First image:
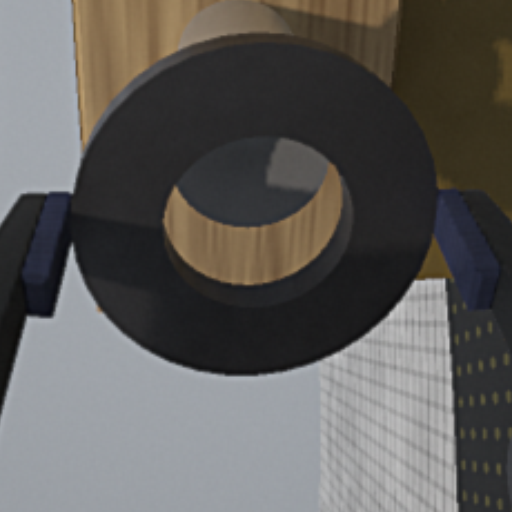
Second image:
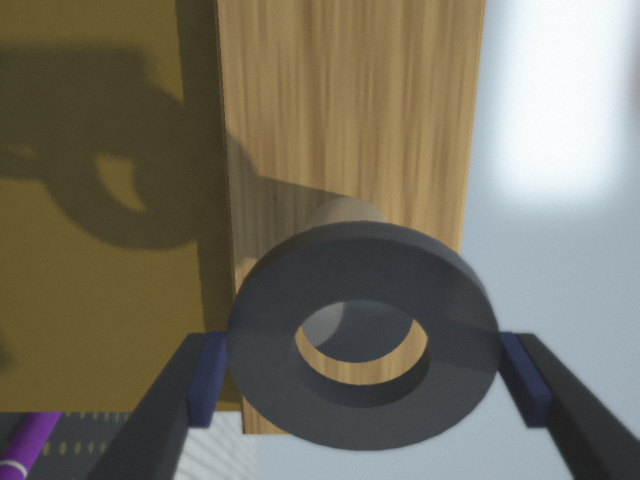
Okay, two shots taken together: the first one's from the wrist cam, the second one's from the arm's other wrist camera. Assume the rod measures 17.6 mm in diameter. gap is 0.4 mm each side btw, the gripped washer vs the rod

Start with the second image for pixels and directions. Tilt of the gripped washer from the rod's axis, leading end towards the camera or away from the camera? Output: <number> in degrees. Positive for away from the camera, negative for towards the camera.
-7

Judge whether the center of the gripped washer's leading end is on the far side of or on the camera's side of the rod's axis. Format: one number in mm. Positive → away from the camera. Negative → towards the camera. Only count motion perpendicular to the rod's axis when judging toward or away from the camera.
-1.1

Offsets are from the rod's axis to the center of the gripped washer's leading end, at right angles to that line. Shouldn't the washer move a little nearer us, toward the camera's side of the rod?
No

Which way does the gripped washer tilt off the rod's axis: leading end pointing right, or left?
right

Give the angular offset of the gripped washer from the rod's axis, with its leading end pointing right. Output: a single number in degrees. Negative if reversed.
5
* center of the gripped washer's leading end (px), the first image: [253, 206]
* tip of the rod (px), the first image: [250, 161]
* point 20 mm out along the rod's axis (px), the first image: [262, 271]
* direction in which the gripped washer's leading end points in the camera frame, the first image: [-0.07, -0.25, 0.97]
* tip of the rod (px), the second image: [356, 314]
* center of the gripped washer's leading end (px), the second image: [360, 335]
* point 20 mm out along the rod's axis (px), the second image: [366, 398]
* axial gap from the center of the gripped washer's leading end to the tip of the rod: 7.7 mm
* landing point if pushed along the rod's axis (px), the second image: [357, 308]
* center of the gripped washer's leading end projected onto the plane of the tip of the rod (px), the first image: [249, 169]
